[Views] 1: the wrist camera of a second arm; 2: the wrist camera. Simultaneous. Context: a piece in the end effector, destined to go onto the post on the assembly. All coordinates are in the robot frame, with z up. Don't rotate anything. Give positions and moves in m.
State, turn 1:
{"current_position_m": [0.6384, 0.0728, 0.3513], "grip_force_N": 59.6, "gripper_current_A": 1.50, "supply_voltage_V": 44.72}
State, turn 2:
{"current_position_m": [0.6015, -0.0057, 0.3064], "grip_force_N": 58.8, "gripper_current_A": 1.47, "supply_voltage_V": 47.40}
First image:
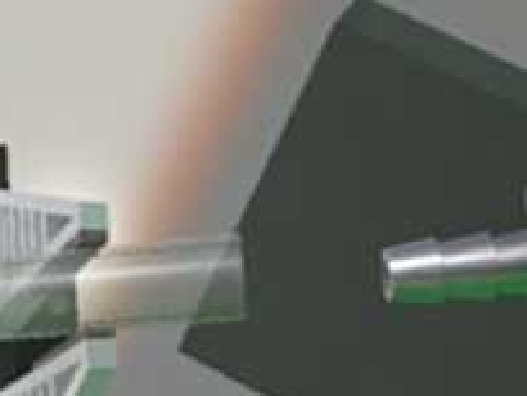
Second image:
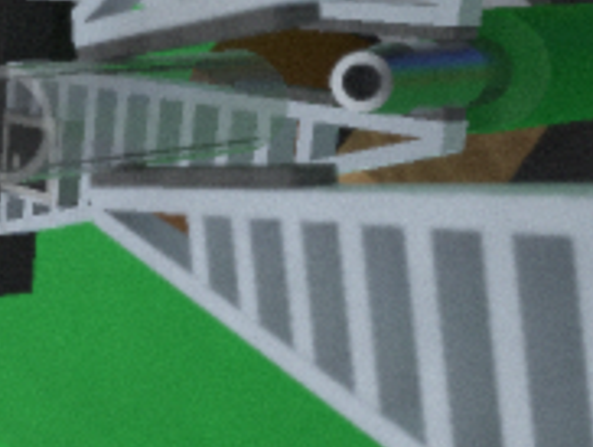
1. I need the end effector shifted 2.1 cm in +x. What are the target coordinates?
[0.6225, -0.0057, 0.3064]
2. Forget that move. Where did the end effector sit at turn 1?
[0.6384, 0.0728, 0.3513]
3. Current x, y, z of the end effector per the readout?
[0.6015, -0.0057, 0.3064]
